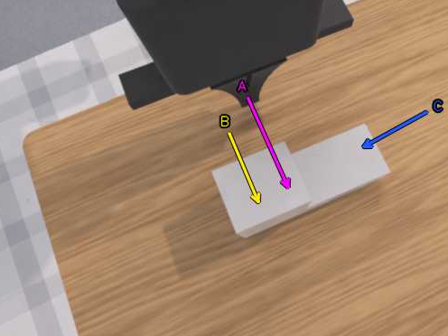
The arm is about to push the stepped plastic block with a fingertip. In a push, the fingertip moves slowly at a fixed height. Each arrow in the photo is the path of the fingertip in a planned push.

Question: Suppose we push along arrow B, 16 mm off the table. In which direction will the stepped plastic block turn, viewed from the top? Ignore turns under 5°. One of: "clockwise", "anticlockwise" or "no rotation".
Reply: anticlockwise
